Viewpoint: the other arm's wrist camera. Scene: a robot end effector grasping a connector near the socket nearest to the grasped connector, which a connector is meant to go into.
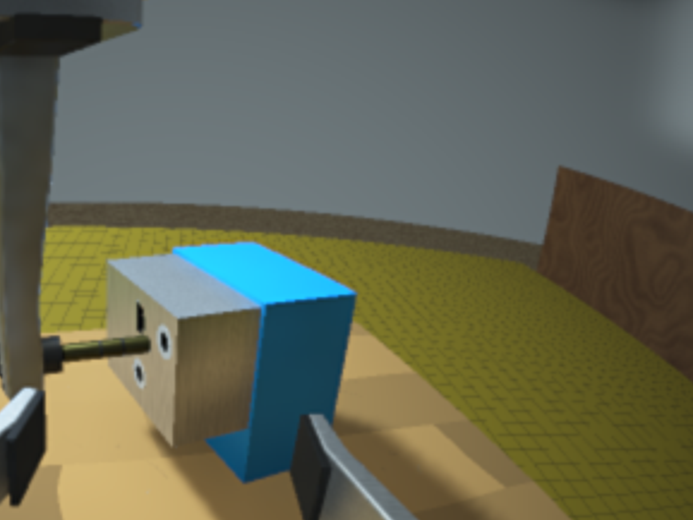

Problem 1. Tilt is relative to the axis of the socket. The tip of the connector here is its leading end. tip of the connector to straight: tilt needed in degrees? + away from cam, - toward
+8°
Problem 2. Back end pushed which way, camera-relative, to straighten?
Toward the camera.
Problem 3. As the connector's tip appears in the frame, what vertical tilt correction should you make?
Tip tilted up
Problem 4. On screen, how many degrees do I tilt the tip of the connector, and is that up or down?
3°, up
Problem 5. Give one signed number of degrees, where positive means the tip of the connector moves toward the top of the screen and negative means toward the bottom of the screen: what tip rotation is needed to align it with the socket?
3
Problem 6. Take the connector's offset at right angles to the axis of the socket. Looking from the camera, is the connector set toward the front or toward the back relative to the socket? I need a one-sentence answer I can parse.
It is set toward the front.
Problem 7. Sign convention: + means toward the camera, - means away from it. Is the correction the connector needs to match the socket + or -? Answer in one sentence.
The correction is -.
